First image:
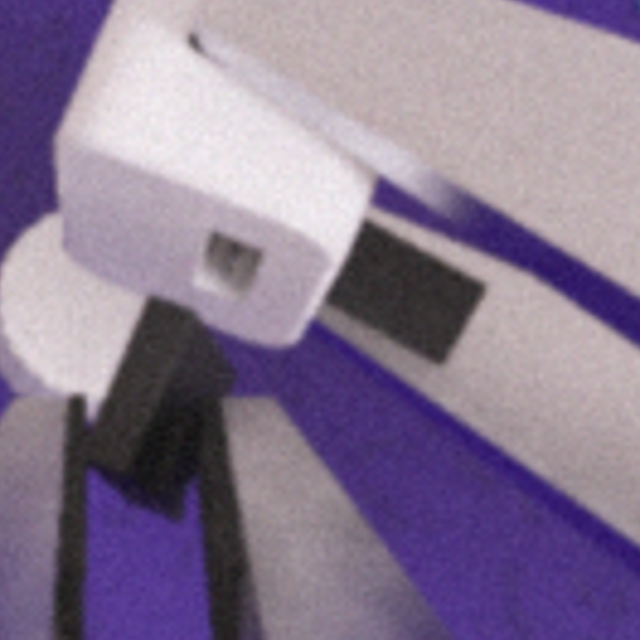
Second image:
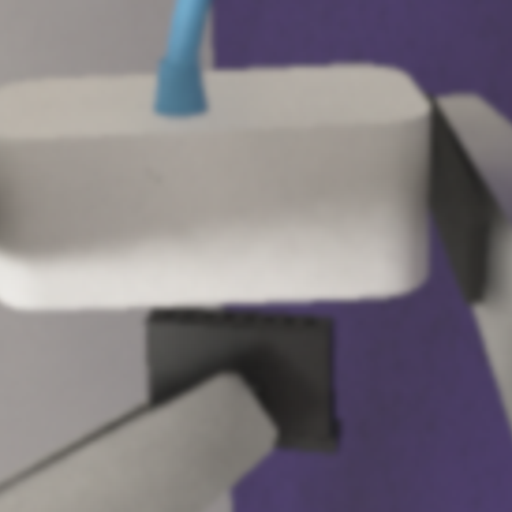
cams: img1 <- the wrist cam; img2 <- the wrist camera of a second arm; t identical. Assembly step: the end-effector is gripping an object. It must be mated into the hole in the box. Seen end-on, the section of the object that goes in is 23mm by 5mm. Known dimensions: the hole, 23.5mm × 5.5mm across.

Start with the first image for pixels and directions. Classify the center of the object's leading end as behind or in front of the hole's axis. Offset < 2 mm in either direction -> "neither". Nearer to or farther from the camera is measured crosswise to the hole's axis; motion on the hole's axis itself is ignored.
behind

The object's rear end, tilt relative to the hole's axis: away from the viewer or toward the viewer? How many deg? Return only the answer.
0°

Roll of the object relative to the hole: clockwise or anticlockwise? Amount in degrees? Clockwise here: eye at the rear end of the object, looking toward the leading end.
anticlockwise, 15°

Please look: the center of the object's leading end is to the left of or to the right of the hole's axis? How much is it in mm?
left, 0.2 mm

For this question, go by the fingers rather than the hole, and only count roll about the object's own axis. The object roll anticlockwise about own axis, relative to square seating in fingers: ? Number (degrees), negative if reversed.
+14

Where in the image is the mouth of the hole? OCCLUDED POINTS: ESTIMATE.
(226, 268)

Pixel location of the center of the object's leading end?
(196, 335)

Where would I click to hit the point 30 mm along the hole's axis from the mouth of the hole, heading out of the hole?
(102, 567)

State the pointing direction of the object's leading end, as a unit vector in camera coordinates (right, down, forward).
[0.40, -0.91, 0.11]

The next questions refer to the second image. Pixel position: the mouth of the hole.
(186, 277)

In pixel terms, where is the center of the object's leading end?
(239, 317)

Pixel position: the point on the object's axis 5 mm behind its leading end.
(240, 354)

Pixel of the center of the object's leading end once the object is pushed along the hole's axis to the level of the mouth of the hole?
(238, 274)

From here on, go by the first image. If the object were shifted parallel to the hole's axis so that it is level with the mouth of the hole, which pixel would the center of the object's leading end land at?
(218, 281)
